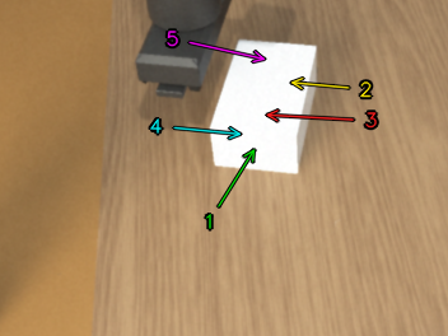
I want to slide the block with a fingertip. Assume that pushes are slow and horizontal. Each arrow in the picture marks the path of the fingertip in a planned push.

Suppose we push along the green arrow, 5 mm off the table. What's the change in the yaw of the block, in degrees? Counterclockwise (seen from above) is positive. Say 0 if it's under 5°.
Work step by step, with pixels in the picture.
The push goes from [218, 206] to [253, 150].
In the picture, it goes mostly up.
The center of mass is at [267, 104]. Projected to the push's height, it's at [268, 117].
The push's line passes through the center of mass.
Pushing up, through the center of mass, slides it with almost no turn.
Answer: 0
